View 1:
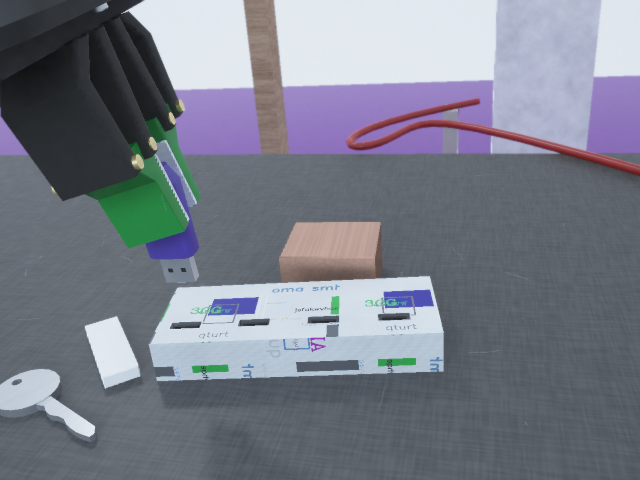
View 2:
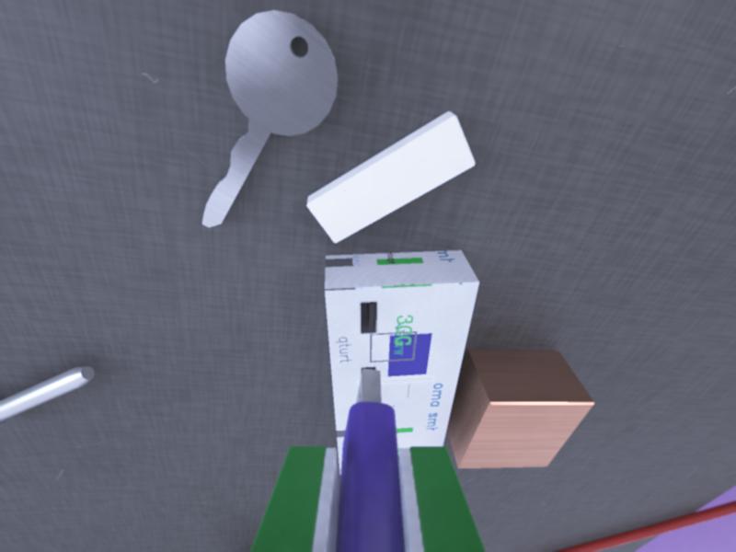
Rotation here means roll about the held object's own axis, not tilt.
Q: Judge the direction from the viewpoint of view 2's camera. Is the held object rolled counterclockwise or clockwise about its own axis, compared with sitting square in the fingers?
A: Clockwise

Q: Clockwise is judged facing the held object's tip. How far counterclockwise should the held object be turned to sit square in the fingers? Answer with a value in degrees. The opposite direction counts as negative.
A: -8.6

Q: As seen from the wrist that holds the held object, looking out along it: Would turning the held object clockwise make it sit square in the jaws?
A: No

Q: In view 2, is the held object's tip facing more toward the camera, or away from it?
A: Away

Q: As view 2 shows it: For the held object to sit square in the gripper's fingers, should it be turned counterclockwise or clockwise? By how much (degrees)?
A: Counterclockwise, 8.6°
